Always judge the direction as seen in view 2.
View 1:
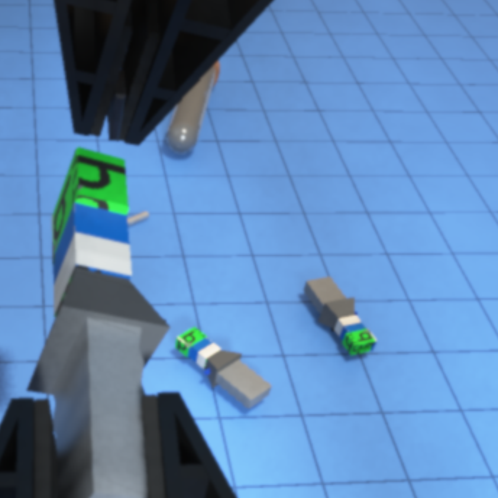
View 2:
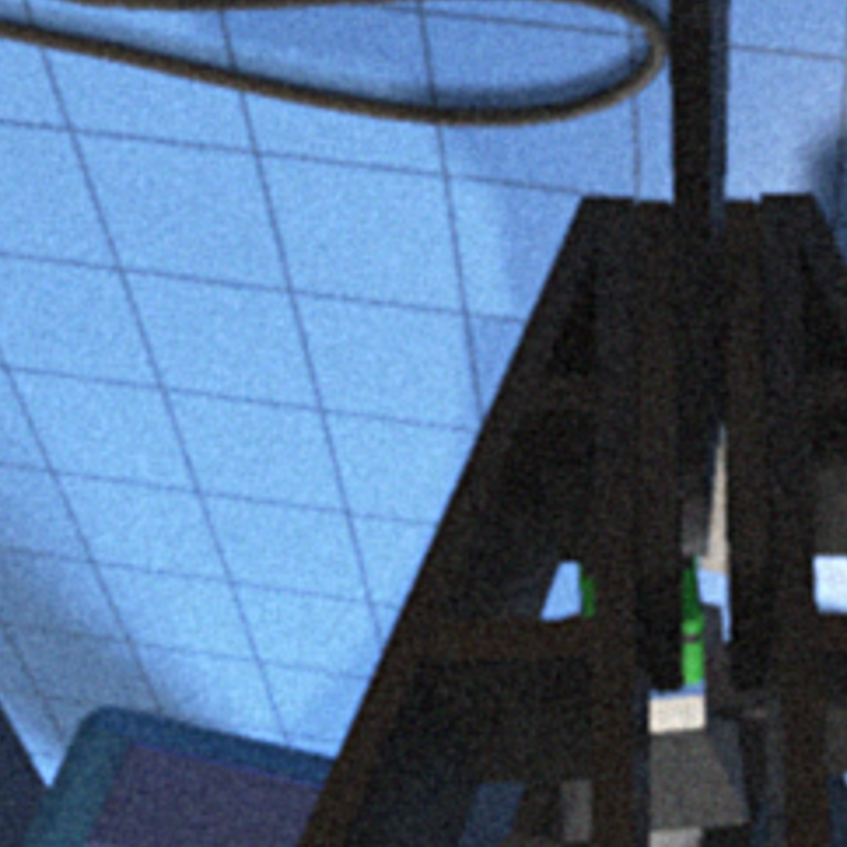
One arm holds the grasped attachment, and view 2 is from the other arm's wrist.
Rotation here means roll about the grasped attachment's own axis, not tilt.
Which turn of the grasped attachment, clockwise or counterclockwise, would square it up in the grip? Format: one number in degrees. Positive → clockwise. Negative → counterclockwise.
20
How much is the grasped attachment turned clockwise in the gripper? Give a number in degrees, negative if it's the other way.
-20
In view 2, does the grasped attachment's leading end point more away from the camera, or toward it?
Toward
